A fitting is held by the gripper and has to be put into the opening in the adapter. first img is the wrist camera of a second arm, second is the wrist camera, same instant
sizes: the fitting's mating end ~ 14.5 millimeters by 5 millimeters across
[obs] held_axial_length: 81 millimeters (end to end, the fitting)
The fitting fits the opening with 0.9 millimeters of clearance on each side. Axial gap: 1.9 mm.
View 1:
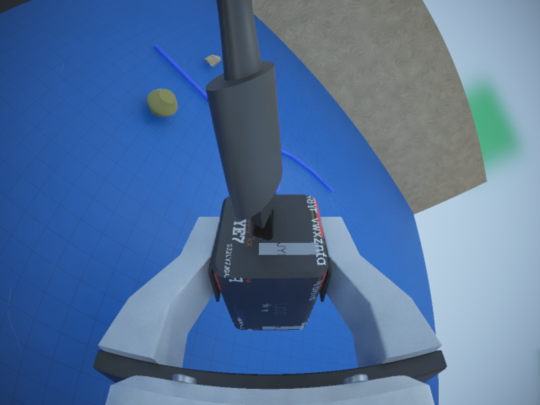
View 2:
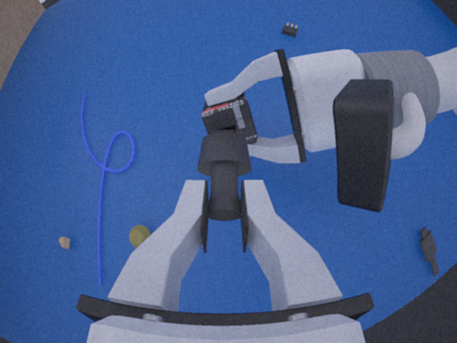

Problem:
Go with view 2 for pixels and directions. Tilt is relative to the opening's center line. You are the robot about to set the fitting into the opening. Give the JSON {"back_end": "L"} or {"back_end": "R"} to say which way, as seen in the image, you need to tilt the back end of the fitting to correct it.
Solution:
{"back_end": "R"}

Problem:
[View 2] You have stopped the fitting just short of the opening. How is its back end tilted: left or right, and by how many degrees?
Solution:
Left, 2°

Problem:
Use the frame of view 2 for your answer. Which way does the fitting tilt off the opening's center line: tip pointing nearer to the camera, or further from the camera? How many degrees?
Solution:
Nearer, 6°

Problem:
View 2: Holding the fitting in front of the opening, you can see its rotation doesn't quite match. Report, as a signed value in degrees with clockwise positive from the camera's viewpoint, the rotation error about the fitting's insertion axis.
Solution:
+18 degrees

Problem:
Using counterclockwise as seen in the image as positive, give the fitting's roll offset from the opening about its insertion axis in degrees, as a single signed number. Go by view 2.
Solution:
-18

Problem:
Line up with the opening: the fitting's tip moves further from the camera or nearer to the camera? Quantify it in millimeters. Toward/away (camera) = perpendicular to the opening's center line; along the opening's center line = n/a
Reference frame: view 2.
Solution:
Further, 0.2 mm
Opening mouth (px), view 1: [261, 220]
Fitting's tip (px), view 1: [263, 212]
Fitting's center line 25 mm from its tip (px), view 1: [254, 147]
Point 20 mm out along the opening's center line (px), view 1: [260, 173]
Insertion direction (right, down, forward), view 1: [0.00, 0.72, 0.70]
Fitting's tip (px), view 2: [224, 132]
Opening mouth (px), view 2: [226, 131]
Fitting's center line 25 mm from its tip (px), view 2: [224, 149]
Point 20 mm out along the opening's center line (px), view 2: [227, 142]
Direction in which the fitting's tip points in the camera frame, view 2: [-0.02, -0.58, 0.81]
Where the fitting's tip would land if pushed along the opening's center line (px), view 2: [224, 131]
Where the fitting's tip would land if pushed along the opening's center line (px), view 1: [263, 216]
